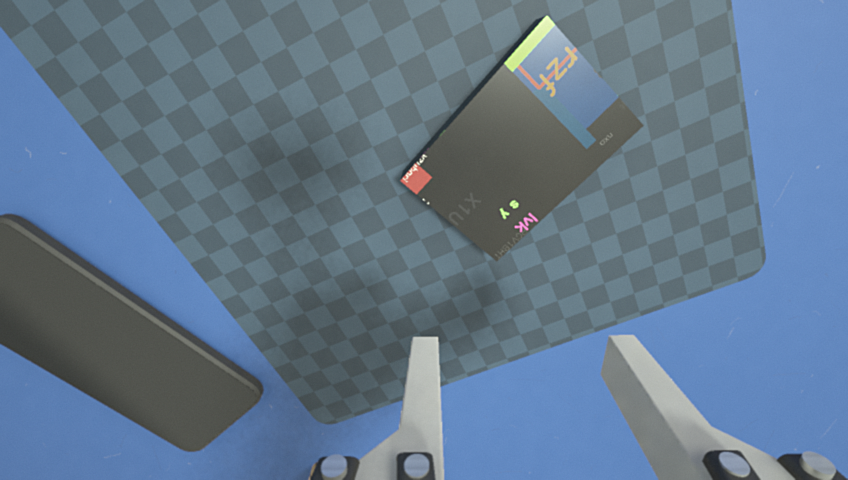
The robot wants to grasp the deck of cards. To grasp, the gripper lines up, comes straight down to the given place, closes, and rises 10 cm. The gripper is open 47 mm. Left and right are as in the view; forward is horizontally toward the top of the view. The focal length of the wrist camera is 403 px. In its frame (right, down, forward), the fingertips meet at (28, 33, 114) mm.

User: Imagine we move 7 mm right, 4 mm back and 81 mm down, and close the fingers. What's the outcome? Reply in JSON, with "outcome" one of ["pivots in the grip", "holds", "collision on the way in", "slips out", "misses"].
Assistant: {"outcome": "slips out"}
